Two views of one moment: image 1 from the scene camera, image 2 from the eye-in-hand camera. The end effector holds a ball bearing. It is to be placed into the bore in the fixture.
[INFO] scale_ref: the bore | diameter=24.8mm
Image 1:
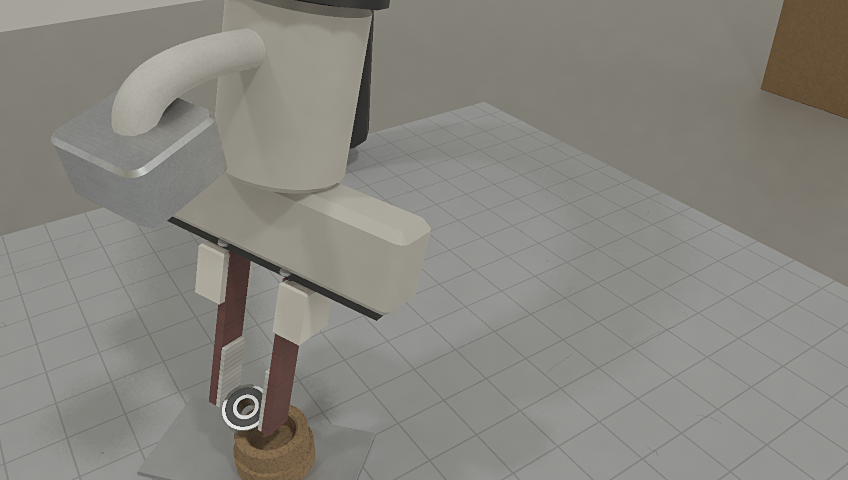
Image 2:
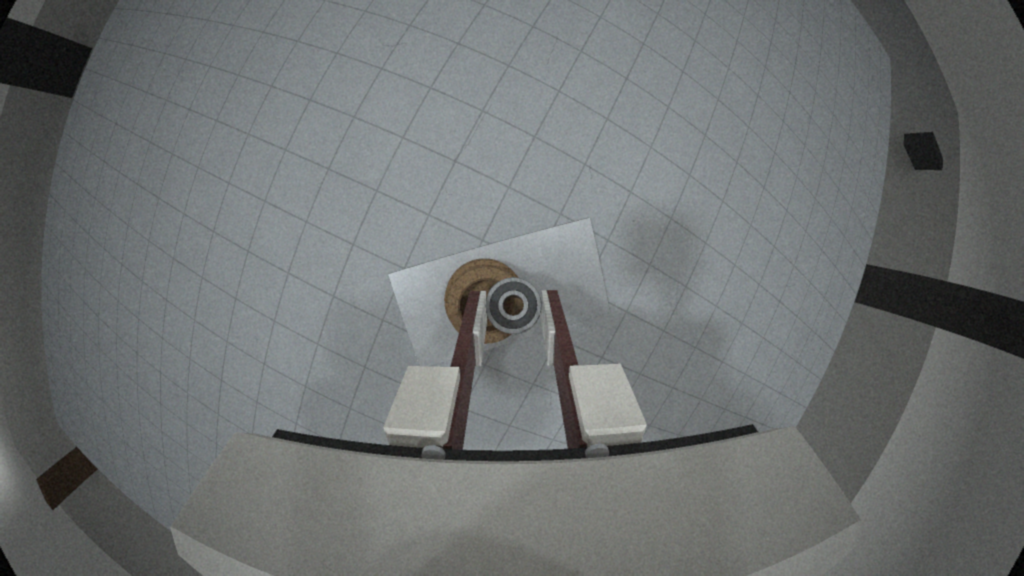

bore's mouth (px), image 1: (271,429)
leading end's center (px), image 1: (250,413)
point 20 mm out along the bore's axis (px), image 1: (265,401)
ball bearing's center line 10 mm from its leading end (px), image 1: (245,406)
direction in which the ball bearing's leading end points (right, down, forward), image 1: [0.02, 0.56, 0.83]
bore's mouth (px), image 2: (486,306)
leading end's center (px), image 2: (514,307)
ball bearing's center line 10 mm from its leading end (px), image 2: (513,305)
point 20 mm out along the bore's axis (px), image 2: (489,318)
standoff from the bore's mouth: 5 mm
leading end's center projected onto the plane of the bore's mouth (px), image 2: (513,305)
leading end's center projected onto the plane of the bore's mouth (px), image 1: (251,420)

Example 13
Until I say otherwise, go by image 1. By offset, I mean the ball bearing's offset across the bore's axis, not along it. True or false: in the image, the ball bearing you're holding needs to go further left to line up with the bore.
False

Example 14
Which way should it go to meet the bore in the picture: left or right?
Right

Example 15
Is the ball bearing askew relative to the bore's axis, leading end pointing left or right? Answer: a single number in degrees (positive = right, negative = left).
8

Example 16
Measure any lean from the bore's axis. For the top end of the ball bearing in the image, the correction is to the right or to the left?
right

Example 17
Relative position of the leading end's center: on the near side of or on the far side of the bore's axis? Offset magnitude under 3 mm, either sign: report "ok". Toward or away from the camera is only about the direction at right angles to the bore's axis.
far side

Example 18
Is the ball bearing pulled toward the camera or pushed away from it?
pushed

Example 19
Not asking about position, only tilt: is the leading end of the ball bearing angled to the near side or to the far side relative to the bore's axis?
far side

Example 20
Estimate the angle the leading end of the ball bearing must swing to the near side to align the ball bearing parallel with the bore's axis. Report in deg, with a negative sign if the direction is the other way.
22

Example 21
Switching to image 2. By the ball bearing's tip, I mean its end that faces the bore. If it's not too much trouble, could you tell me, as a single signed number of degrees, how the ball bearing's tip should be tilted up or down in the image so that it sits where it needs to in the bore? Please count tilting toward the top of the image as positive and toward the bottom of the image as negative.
+20°
